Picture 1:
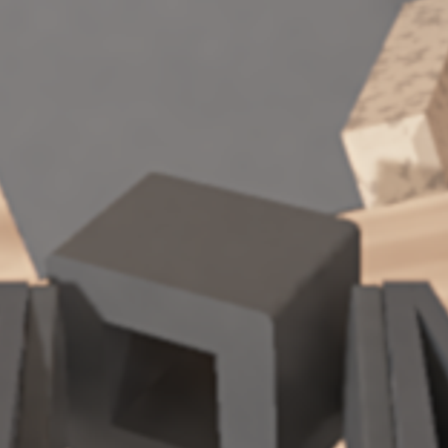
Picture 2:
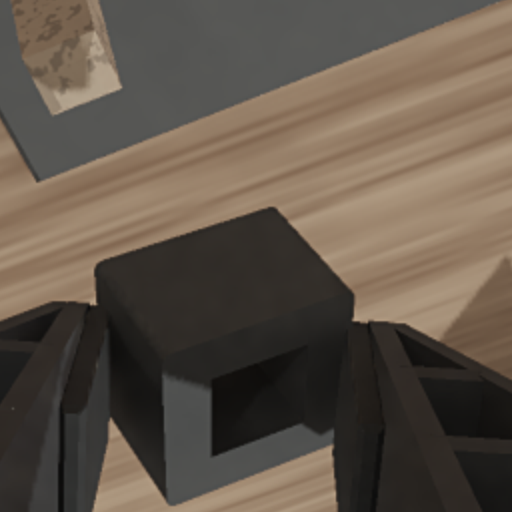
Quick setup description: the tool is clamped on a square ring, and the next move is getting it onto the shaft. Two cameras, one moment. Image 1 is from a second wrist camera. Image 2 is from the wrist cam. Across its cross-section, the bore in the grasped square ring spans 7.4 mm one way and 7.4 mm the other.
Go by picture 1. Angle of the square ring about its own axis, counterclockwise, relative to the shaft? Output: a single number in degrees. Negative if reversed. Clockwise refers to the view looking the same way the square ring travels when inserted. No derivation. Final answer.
-19.4
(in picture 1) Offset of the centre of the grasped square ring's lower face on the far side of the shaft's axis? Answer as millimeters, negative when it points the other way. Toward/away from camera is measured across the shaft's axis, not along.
0
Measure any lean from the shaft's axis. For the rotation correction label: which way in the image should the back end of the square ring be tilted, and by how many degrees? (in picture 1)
Right, 13.0°
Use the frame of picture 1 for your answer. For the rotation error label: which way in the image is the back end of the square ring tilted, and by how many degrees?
Left, 13.0°
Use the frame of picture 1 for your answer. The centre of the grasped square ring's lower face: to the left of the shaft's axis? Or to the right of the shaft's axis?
Left
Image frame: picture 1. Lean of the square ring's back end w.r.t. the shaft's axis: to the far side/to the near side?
Far side
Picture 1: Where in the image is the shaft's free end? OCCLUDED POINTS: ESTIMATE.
(393, 169)
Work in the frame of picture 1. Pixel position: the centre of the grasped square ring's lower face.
(255, 296)
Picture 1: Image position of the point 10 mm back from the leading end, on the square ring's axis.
(170, 382)
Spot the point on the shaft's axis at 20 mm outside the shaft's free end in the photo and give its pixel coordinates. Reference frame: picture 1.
(345, 292)
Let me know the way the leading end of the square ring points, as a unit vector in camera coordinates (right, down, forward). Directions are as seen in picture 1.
[0.50, -0.48, 0.72]
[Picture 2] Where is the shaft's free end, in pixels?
(75, 82)
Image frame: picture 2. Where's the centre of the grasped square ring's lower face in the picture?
(187, 308)
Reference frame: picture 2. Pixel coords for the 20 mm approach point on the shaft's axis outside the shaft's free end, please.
(112, 246)
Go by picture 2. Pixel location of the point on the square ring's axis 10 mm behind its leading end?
(252, 393)
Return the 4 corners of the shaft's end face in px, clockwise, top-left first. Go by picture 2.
(43, 74), (88, 56), (105, 91), (62, 108)
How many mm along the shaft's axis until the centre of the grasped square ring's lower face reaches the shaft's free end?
25 mm
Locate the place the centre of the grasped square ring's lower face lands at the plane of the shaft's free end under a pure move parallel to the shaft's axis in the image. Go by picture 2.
(130, 96)
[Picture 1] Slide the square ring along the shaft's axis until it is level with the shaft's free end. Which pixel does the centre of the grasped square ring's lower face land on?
(332, 139)
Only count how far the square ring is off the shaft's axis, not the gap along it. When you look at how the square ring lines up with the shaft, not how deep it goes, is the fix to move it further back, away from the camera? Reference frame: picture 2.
No
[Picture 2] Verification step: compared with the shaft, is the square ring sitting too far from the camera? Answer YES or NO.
YES
